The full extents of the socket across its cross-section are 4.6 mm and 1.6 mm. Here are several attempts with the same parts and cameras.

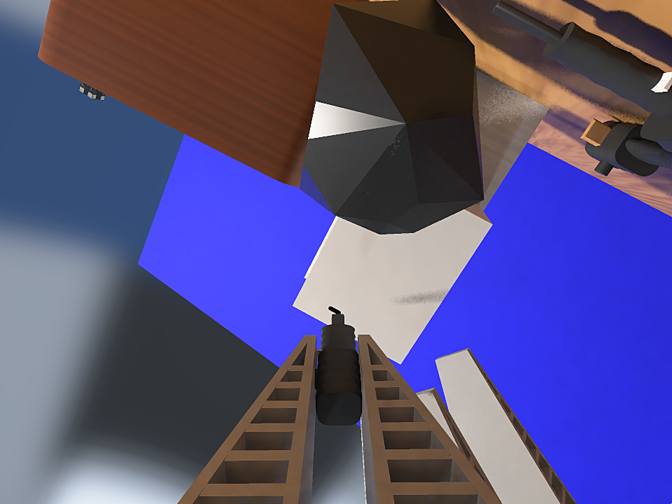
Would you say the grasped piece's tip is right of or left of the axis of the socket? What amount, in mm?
1.6 mm right
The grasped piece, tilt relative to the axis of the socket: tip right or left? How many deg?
10° left
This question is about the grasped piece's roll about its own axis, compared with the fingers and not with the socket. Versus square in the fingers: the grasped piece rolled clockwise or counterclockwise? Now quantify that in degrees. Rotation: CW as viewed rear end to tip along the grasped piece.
0°
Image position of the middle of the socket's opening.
[334, 310]

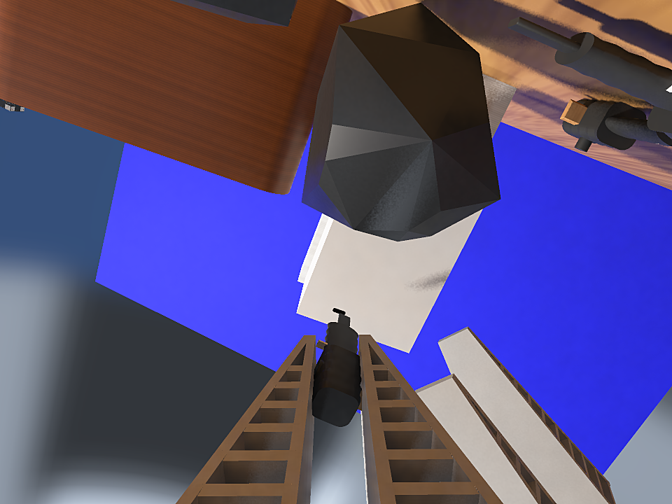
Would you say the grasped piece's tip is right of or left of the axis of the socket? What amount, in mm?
1.9 mm right
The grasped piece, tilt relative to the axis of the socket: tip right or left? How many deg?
2° right
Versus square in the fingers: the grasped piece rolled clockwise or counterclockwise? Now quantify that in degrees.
25° clockwise
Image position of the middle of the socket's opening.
[339, 311]

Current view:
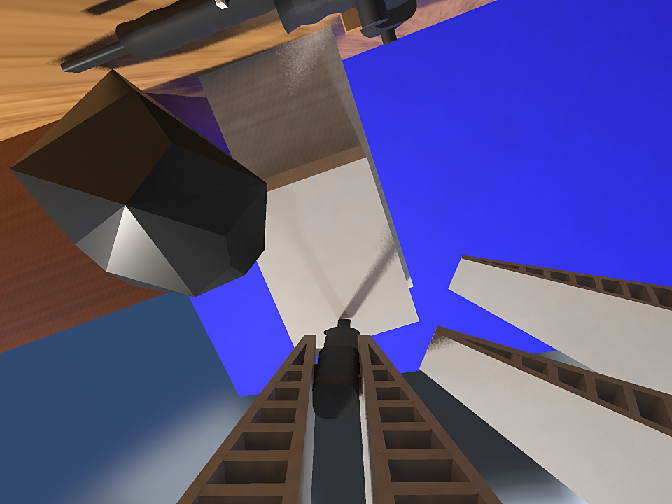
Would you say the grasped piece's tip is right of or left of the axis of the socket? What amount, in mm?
4.6 mm right
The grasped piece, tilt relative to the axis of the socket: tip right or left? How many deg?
4° right
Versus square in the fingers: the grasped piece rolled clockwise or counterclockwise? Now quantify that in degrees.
0°
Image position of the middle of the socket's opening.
[330, 331]

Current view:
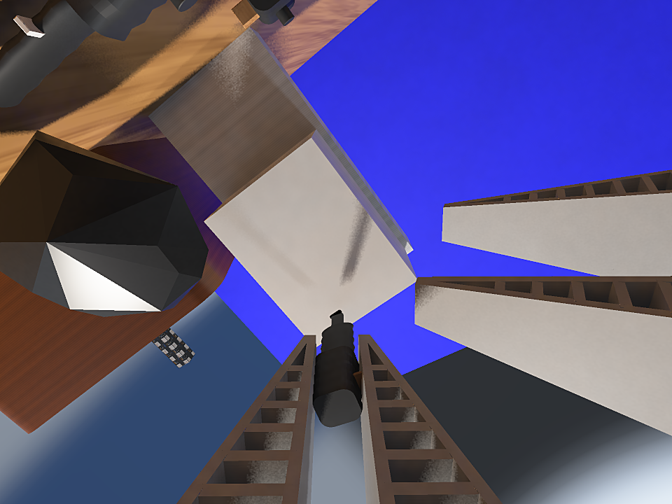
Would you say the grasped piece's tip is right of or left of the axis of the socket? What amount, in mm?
0.6 mm right
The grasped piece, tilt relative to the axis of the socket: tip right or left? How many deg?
0°
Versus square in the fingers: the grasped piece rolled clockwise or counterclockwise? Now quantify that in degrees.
21° counterclockwise
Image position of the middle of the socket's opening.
[335, 314]

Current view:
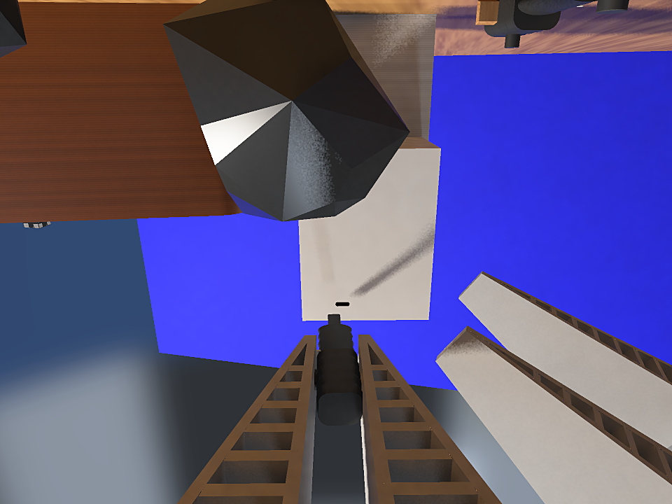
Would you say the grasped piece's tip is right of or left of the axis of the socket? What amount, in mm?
2.8 mm left
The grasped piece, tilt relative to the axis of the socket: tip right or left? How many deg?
2° left
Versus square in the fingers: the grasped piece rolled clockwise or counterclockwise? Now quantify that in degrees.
0°
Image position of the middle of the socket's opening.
[342, 304]

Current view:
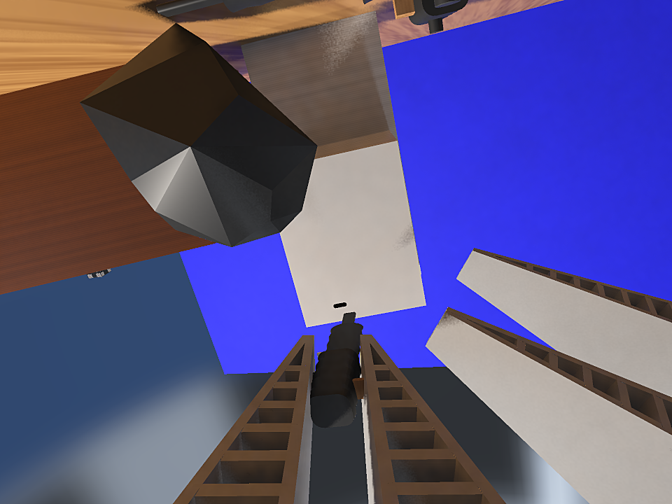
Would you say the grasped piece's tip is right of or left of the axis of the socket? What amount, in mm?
3.3 mm right
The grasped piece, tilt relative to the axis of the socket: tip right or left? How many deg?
5° right
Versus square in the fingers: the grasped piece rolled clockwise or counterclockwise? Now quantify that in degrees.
13° counterclockwise
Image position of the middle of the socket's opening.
[340, 305]

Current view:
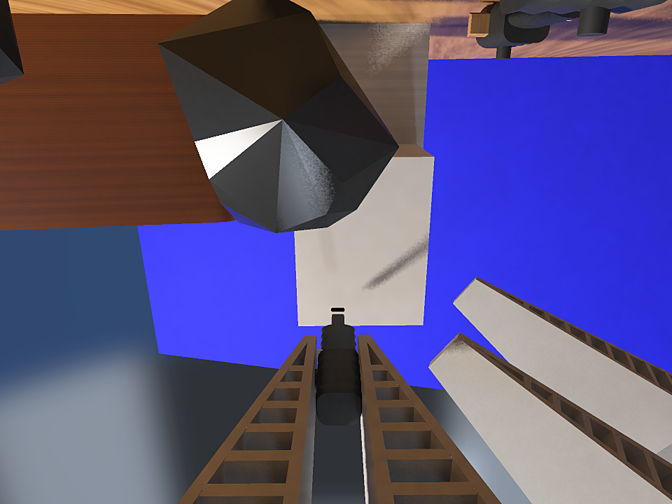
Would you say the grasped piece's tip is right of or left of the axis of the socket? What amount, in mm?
0.0 mm
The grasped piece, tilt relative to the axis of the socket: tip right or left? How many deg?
0°
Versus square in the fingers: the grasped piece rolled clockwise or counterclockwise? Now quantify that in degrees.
0°
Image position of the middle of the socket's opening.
[337, 309]

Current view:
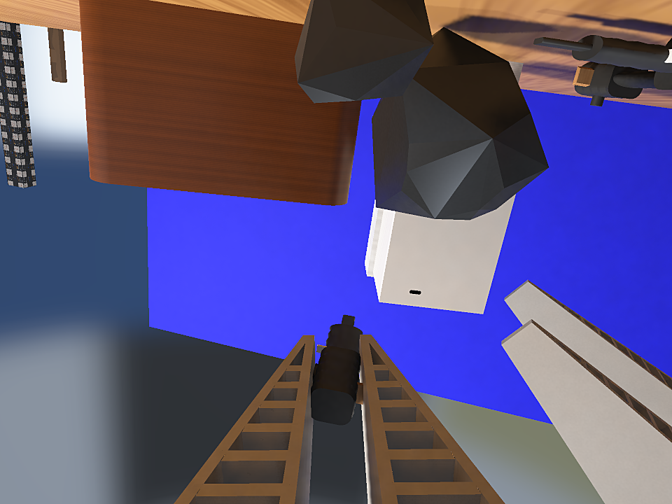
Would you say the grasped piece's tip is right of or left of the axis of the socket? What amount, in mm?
24.4 mm left
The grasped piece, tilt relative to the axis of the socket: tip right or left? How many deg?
6° right
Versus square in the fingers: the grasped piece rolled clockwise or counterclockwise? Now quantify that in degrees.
9° clockwise
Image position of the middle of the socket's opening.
[415, 292]
